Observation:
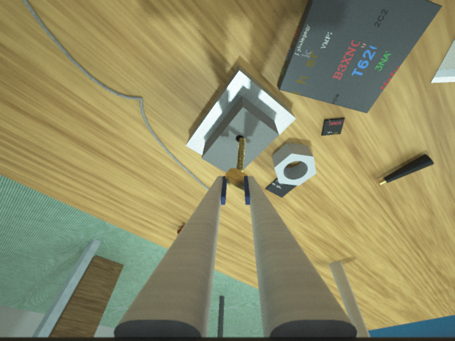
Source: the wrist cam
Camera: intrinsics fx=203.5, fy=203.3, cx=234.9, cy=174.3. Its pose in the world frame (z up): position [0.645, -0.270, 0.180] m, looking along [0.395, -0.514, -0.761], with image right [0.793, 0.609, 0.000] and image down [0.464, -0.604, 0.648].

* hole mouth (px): (239, 138)
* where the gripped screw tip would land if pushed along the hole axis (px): (242, 139)
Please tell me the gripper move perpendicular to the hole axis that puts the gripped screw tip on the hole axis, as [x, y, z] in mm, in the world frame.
[-2.0, -0.8, 0.0]
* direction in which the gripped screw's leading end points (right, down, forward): [0.08, -0.80, 0.60]
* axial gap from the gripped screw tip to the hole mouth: 0.7 mm
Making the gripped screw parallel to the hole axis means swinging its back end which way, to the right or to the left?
right
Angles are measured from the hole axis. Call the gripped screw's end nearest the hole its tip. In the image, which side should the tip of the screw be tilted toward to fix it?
Left
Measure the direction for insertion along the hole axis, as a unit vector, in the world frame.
[0.00, 0.00, -1.00]
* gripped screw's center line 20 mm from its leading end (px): (240, 159)
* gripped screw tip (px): (242, 139)
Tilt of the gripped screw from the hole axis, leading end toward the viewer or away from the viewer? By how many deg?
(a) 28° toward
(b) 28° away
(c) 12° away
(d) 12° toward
d
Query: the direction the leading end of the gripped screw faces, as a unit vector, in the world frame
[-0.07, 0.22, -0.97]
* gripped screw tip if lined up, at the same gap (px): (239, 139)
